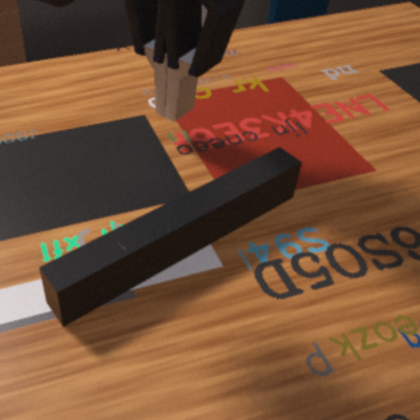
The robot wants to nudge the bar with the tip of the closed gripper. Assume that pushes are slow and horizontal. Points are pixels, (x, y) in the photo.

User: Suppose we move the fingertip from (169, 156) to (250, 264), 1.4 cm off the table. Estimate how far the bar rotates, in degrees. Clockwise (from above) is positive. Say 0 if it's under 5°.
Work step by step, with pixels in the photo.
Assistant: In the photo, it goes mostly down.
The center of mass is at (182, 228).
The push's line passes right of the center of mass.
Pushing down, right of the center of mass, turns it clockwise.
Answer: 43
